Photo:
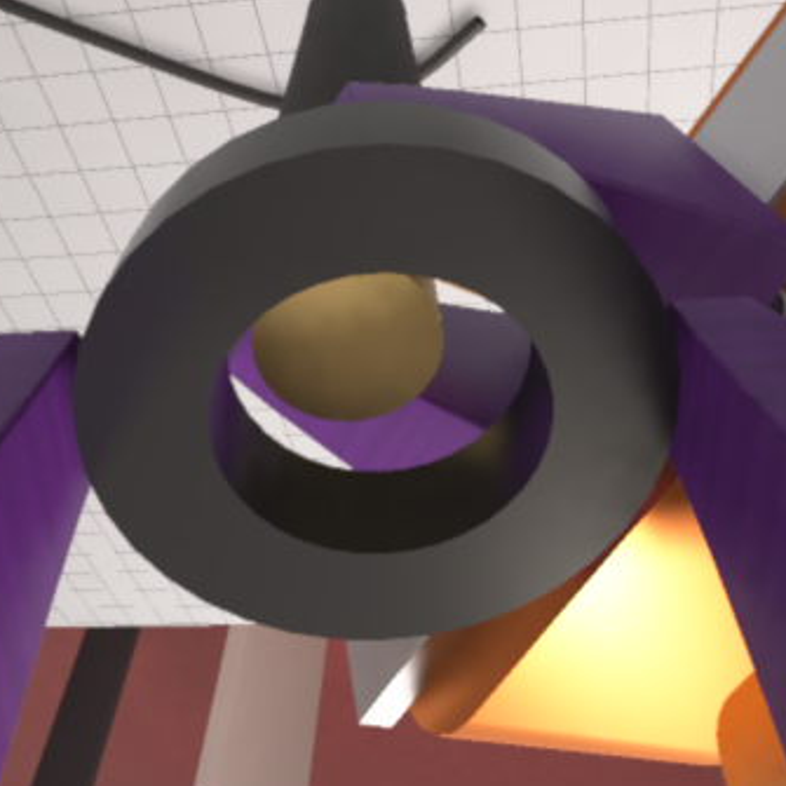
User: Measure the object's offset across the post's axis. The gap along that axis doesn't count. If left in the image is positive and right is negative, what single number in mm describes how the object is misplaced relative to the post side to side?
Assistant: -3 mm
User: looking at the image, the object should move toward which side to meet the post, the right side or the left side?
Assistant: the left side
